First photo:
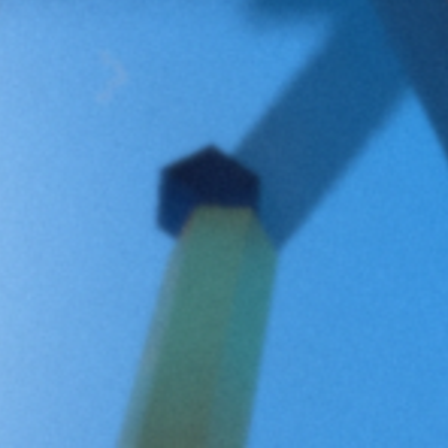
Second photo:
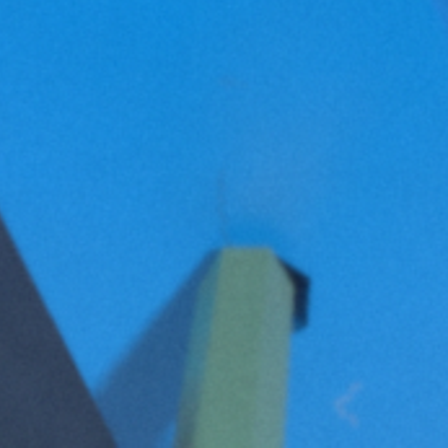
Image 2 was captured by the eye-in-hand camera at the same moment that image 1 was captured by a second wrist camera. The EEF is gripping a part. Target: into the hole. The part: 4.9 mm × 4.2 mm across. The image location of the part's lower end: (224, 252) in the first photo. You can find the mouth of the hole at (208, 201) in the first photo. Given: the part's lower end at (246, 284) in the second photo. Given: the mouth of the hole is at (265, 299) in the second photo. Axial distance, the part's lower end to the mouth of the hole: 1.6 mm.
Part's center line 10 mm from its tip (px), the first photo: (198, 371)
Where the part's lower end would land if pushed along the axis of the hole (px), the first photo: (227, 236)
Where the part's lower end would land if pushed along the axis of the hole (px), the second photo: (249, 270)
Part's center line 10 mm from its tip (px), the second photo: (235, 384)
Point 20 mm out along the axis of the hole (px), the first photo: (163, 442)
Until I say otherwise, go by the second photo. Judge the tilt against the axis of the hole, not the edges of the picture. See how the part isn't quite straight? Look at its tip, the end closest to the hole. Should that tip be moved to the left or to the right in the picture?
Right
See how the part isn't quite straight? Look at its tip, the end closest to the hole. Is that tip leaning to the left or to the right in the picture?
Left
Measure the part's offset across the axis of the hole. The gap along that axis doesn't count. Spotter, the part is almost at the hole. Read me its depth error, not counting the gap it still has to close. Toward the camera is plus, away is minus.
+1 mm
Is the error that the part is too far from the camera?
No
